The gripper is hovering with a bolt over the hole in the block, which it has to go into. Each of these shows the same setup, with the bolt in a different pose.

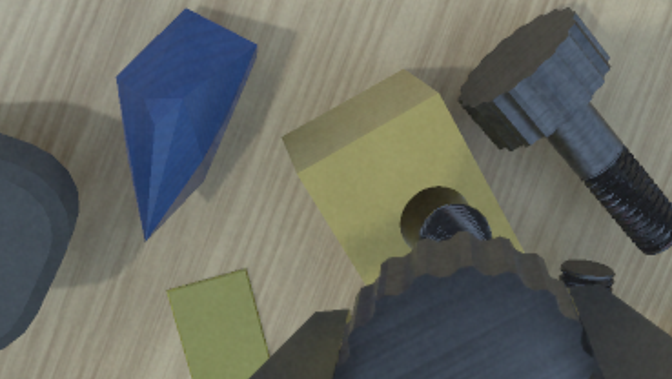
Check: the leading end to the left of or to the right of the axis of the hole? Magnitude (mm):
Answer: 0.1 mm left

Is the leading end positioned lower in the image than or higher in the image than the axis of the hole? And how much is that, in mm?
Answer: 2.3 mm higher

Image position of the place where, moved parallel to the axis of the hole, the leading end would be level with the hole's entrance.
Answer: (435,212)

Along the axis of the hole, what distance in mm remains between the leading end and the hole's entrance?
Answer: 18.5 mm

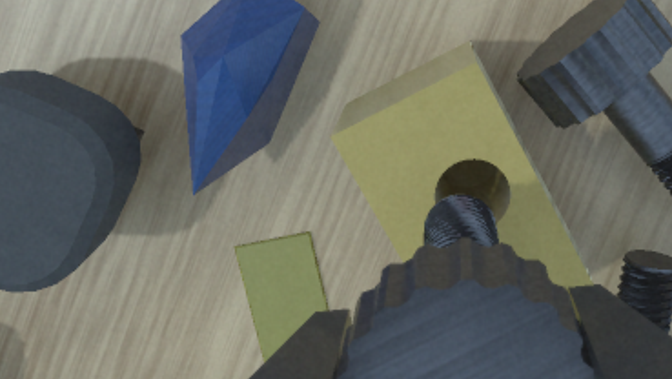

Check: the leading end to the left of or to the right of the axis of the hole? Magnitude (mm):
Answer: 3.6 mm left

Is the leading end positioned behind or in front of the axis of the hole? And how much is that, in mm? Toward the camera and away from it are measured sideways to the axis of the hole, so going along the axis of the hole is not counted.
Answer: 3.4 mm behind

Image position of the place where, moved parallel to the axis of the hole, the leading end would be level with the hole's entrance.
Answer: (458,211)

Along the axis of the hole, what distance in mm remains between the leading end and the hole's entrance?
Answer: 10.9 mm

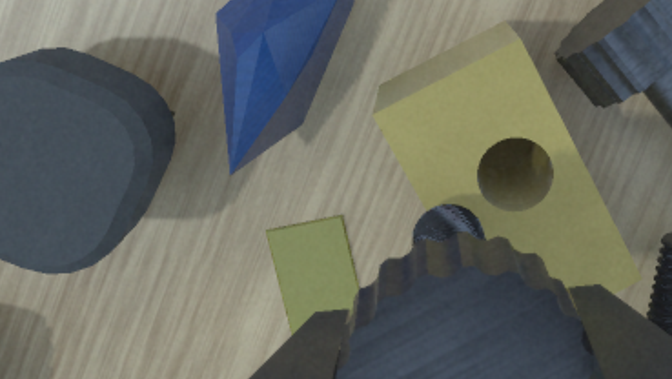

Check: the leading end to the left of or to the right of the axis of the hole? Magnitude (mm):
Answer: 17.5 mm left

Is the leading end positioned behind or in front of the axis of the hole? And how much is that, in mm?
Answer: 8.3 mm behind

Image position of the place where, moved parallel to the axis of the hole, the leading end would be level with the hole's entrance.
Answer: (447,226)

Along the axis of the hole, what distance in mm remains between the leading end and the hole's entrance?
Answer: 7.2 mm
